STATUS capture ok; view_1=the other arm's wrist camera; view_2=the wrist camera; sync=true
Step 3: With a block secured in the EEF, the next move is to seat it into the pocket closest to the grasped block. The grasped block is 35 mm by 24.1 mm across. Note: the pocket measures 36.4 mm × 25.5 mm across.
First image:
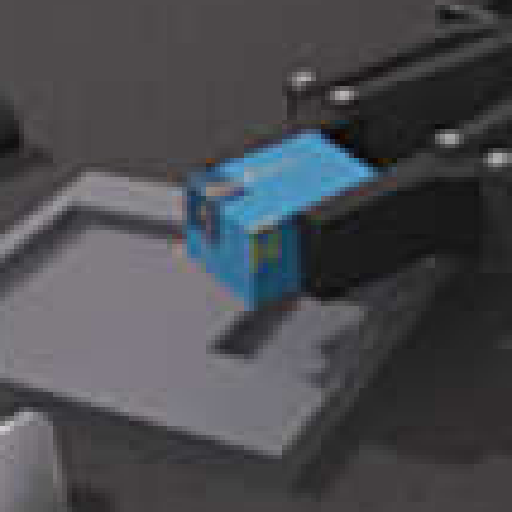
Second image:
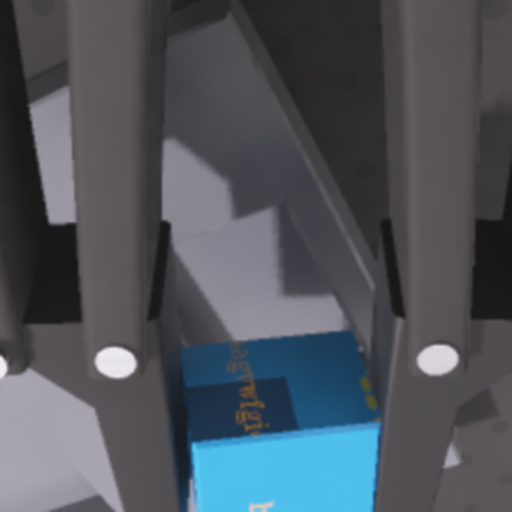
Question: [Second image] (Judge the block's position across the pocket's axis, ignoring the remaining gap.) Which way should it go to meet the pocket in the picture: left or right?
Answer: Left
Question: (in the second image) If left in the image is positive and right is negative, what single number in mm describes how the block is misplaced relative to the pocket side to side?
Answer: -2 mm
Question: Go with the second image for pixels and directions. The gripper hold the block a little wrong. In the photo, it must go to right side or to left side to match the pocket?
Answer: Left side
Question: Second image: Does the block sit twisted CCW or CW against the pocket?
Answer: It sits twisted 24.7° CW.
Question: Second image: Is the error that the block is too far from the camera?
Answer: Yes
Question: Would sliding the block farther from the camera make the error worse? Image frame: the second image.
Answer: Yes
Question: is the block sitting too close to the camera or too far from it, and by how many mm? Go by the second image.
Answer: too far from the camera, 4 mm
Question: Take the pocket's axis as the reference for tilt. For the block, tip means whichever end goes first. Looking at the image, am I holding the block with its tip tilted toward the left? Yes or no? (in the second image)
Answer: Yes
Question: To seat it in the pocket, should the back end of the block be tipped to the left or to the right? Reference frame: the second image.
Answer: left
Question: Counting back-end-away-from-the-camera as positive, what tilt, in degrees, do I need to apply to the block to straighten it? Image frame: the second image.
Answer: 2.0 degrees
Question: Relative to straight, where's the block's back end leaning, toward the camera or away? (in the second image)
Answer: It's leaning toward the camera.
